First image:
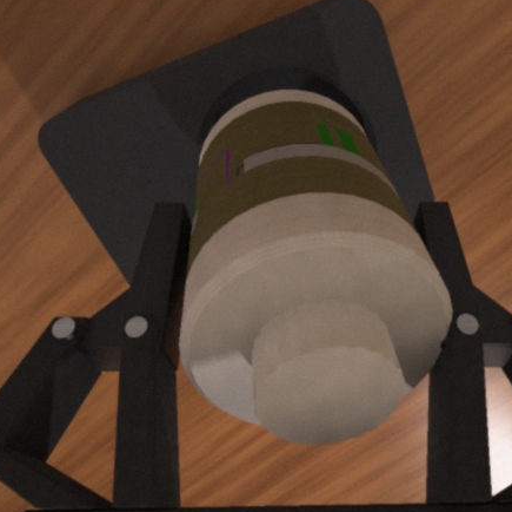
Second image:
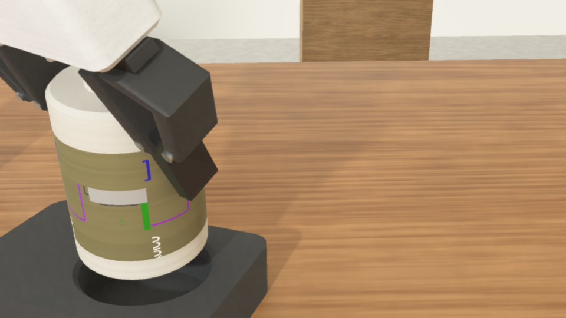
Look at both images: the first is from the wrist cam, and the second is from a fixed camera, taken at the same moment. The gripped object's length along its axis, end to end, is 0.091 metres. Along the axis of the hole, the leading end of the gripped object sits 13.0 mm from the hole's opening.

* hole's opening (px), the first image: [287, 158]
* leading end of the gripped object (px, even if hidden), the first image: [286, 171]
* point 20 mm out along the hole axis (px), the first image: [286, 180]
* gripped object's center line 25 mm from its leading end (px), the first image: [294, 211]
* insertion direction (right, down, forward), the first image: [-0.02, -0.46, 0.89]
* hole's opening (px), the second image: [145, 263]
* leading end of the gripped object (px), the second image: [143, 238]
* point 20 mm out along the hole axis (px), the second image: [141, 225]
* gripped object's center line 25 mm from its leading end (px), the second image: [137, 193]
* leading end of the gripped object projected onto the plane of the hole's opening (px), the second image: [146, 263]
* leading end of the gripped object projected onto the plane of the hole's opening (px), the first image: [287, 157]
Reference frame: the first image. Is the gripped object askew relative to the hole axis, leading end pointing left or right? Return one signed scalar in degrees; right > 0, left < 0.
-7
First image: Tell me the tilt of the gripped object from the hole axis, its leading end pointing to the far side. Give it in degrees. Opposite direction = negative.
-6
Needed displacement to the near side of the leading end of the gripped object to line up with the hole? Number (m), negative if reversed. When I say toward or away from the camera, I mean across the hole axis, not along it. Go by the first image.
-0.0004
